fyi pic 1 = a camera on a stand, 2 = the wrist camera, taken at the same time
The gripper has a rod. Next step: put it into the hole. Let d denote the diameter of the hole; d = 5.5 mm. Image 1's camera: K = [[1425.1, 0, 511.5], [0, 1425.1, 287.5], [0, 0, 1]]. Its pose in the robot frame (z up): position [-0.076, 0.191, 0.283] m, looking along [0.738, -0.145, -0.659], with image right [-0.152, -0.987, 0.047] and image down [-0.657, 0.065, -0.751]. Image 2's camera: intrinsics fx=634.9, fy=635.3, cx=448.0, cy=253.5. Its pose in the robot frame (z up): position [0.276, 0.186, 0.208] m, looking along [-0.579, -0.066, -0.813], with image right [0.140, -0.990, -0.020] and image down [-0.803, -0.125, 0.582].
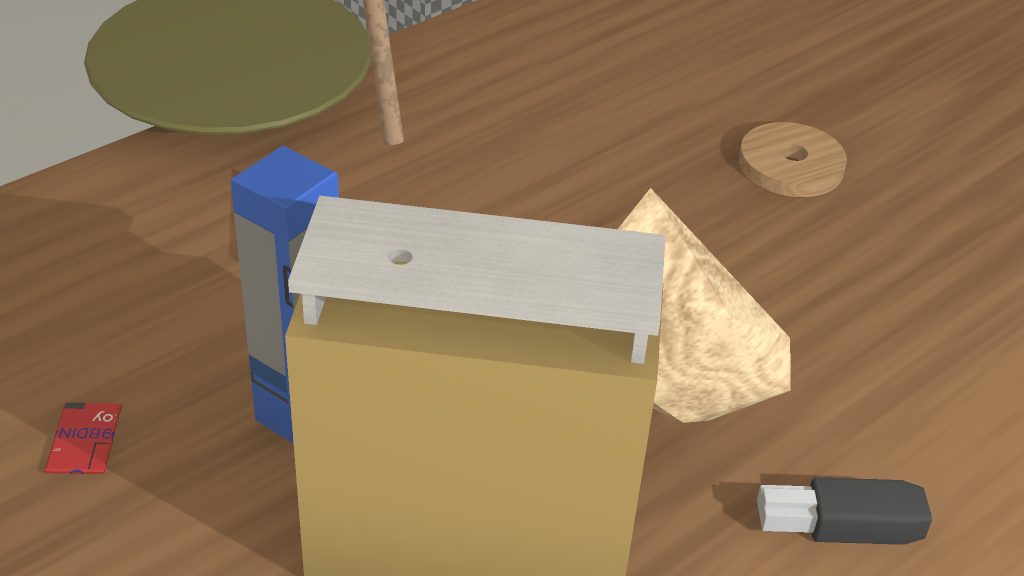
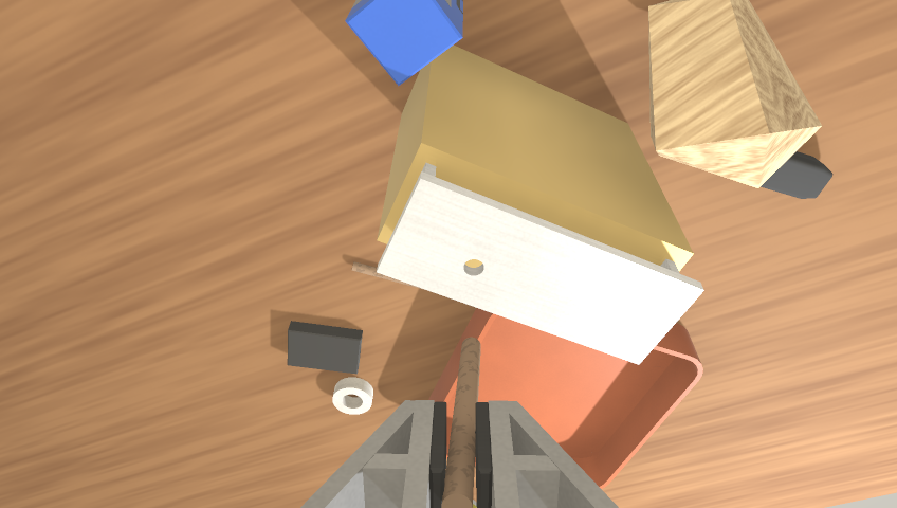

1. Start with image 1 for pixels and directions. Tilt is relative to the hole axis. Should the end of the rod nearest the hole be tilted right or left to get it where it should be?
left
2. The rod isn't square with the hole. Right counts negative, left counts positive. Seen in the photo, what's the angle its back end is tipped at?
7°
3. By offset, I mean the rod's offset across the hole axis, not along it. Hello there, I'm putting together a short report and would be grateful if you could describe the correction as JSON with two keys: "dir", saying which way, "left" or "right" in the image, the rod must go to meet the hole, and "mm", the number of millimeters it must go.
{"dir": "right", "mm": 1}
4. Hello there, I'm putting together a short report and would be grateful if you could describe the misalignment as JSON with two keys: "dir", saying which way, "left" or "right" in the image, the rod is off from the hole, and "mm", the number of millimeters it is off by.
{"dir": "left", "mm": 1}
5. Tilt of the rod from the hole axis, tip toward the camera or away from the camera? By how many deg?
toward, 20°
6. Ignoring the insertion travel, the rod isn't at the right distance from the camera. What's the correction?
Bring it closer to the camera.
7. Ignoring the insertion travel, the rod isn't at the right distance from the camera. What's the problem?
It's too far from the camera.
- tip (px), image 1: (393, 141)
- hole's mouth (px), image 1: (400, 257)
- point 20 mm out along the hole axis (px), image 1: (400, 187)
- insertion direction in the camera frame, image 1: [-0.05, 0.75, 0.66]
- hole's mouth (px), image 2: (473, 267)
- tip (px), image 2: (471, 346)
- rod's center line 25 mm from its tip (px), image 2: (466, 398)
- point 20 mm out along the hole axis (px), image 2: (474, 317)
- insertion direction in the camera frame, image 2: [0.02, -0.58, 0.81]
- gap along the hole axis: 32 mm
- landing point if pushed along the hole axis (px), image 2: (470, 263)
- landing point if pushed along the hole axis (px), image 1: (394, 253)
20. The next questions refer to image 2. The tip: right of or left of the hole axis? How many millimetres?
left, 1 mm
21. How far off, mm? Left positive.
1 mm
